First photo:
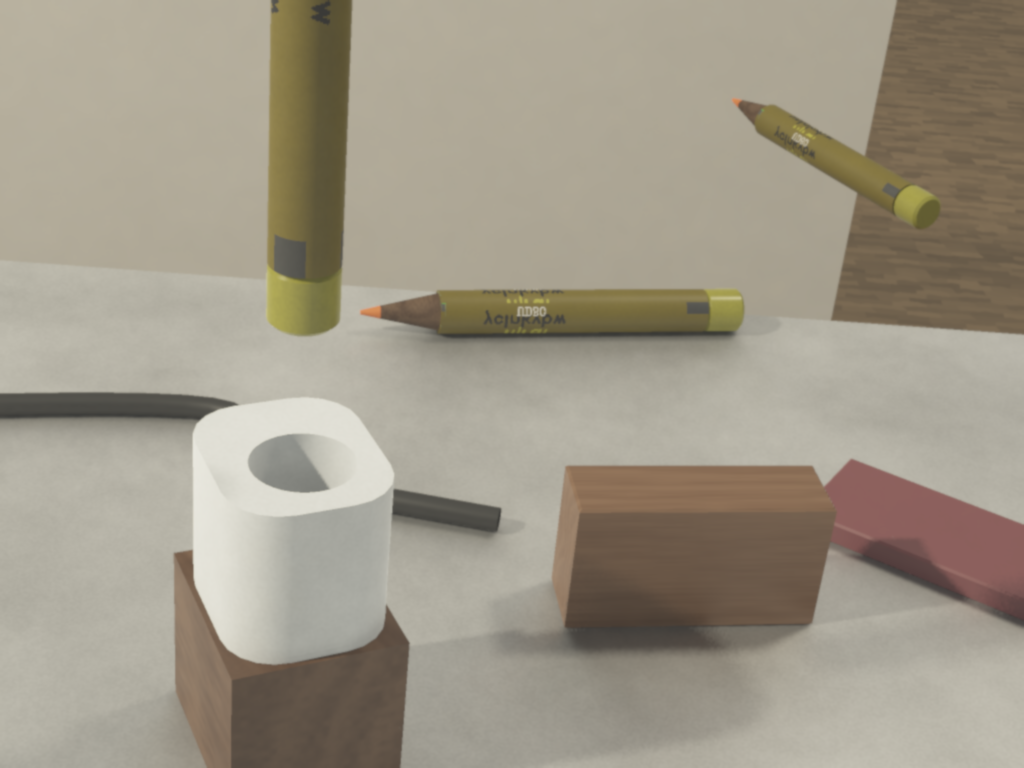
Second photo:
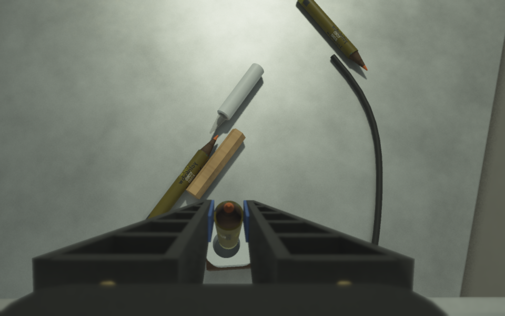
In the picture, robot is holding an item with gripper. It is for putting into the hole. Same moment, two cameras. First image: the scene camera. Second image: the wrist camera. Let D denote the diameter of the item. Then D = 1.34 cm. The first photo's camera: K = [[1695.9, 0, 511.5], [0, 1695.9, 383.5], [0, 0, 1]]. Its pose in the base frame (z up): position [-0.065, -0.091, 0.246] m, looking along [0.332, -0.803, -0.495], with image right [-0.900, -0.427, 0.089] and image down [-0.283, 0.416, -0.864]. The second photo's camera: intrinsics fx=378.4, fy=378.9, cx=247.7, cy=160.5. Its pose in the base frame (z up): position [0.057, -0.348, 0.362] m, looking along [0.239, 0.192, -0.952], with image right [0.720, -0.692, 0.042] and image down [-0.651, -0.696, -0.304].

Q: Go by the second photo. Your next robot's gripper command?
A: It's lined up and straight, so guide it straight in.
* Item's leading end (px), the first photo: (303, 321)
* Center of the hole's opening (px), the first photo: (303, 462)
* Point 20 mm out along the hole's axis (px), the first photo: (306, 370)
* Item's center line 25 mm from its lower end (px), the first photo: (306, 194)
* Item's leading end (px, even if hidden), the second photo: (228, 239)
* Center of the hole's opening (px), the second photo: (226, 243)
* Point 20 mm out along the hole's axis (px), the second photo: (226, 241)
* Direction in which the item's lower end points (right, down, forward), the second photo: [-0.05, 0.31, 0.95]
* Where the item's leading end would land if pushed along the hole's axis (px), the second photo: (228, 243)
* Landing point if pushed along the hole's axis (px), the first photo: (299, 457)
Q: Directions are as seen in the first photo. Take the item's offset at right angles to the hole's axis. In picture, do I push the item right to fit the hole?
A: Yes
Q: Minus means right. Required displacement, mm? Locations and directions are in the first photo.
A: -0.8 mm
